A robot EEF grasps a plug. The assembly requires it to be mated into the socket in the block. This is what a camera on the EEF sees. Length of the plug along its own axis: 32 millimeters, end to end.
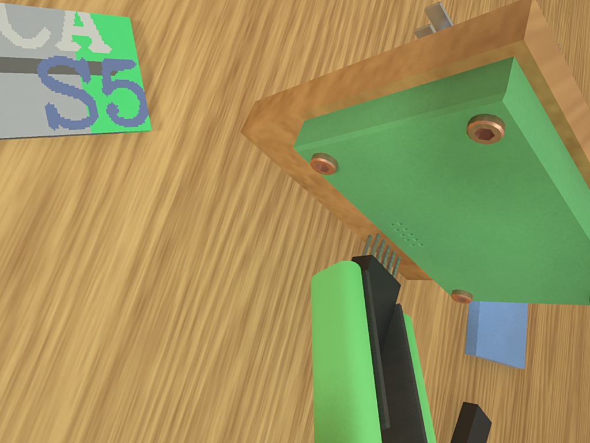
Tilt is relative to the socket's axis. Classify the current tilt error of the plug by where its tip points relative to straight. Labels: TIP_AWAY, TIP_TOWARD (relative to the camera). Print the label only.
TIP_AWAY

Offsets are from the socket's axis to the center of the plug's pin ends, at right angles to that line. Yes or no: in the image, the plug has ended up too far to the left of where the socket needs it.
Yes

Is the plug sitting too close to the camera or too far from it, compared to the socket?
Too far

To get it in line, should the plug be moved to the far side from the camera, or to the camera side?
To the camera side, 4 mm.

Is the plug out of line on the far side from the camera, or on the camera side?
On the far side from the camera, 4 mm.
